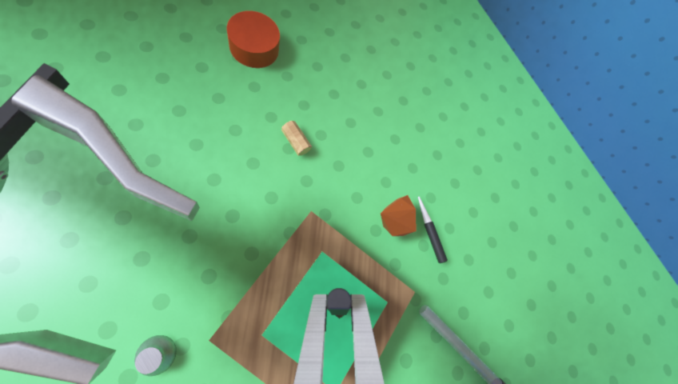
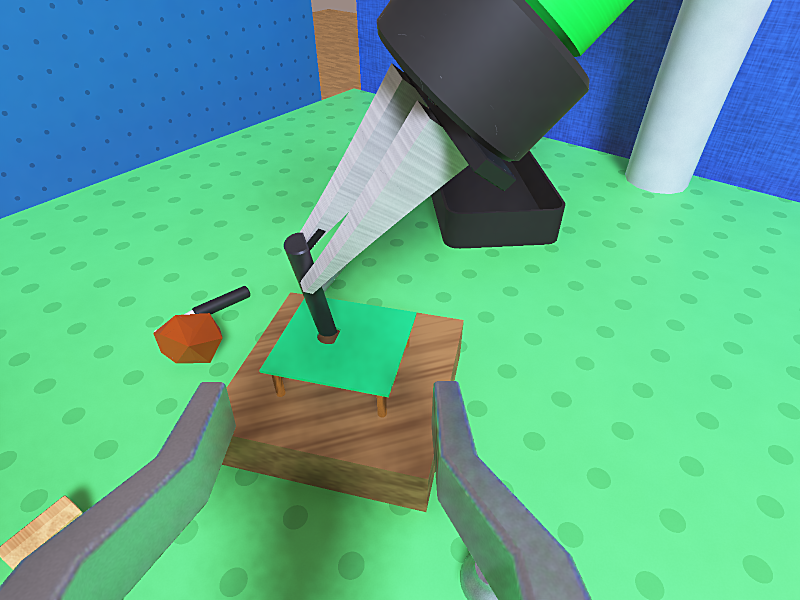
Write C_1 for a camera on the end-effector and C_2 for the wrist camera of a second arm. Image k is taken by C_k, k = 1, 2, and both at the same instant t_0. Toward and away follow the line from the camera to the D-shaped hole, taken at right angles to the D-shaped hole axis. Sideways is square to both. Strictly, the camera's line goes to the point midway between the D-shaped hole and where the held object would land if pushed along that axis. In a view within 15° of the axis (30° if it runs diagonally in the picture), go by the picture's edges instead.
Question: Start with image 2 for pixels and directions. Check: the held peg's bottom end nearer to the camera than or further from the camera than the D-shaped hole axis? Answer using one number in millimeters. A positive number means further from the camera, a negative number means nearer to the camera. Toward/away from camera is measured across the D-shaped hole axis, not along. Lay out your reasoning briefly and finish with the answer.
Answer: Image 2: tip at (328, 327), D-shaped hole at (329, 335)
Image 1: tip at (338, 309), D-shaped hole at (337, 308)
Let g be the gap along the axis, d the offset away from image 2's camera, and s the offset to the right in image 2
s ≈ 0.0 mm
In image 2 it looks 4.3 mm out along the axis: 0.73 g + 0.69 d = 4.3
In image 1 it looks 1.5 mm out along the axis: 0.26 g + 0.94 d + 0.22 s = 1.5
Solving: g = 5.9 mm, d = 0.0 mm
Final answer: 0.0
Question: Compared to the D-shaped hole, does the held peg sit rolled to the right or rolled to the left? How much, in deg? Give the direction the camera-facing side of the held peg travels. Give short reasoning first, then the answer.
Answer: Across its tip, its midline runs from (321, 330) to (336, 324)
Matched to the D-shaped hole, that would run from (321, 326) to (336, 328)
So it's rolled about 35° to the right
Final answer: Right, 35°
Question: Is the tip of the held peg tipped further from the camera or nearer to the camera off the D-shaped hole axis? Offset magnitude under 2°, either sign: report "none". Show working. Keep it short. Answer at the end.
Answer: If it were straight, the held peg would be seen about 47° from end-on
It's seen about 32° from end-on
Its back end leans 47 - 32 = 15° nearer to the camera, so its tip points further from the camera
Final answer: Further
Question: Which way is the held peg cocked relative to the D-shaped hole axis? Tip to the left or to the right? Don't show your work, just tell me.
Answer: Right
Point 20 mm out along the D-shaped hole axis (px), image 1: (344, 312)
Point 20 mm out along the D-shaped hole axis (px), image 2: (326, 308)
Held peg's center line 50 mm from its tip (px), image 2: (309, 273)
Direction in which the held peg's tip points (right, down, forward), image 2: [0.05, 0.54, 0.84]
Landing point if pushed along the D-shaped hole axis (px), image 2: (329, 335)
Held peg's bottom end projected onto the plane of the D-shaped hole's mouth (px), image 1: (337, 308)
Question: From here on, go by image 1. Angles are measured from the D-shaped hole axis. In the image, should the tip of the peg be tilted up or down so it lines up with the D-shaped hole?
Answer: up
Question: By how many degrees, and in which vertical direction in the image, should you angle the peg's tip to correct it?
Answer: 3° up
